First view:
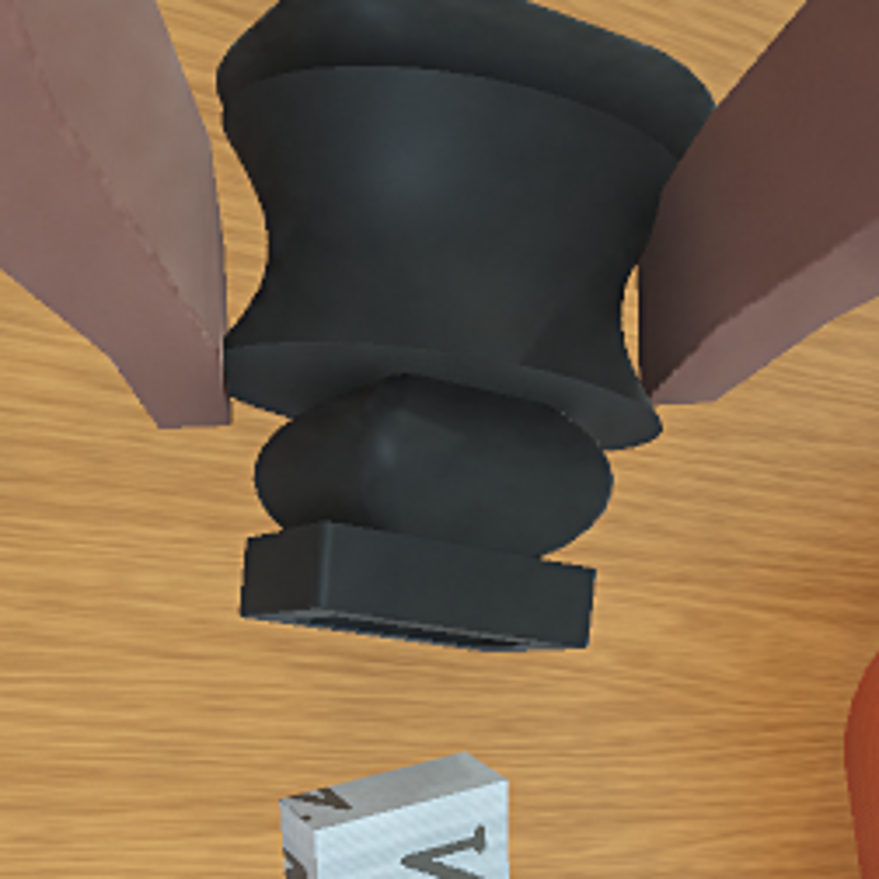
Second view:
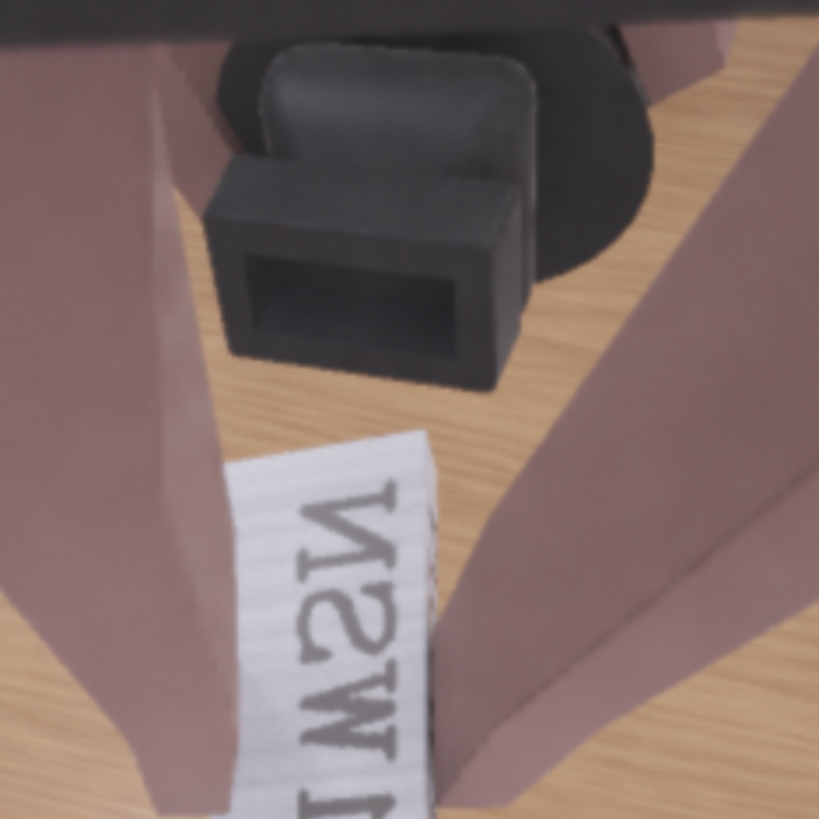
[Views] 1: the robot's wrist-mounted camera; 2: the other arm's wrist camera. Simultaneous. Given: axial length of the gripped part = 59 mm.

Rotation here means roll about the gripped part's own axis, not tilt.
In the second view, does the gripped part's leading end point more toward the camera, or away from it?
Toward
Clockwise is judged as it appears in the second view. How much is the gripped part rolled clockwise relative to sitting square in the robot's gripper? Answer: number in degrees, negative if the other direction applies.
27
